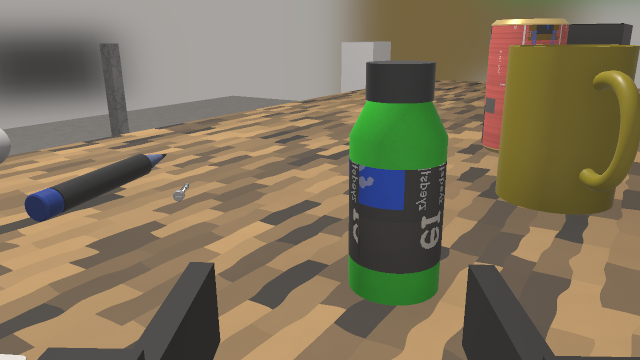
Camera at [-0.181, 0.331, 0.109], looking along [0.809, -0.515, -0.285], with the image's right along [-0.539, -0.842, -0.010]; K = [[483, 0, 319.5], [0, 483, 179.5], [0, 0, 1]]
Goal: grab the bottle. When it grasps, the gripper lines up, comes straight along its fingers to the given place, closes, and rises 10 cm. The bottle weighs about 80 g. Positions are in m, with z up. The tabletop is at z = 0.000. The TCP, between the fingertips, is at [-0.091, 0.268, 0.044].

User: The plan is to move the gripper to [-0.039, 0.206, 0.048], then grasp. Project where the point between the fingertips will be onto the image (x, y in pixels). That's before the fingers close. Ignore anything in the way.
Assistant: [391, 192]

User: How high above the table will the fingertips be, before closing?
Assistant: 0.048 m

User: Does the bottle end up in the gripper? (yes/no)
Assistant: no

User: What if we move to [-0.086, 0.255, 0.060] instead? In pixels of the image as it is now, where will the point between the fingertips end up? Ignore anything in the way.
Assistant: [367, 228]

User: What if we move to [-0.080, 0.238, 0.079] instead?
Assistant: [403, 145]

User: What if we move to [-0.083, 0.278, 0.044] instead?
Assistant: [291, 298]

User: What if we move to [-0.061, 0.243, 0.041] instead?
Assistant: [350, 249]
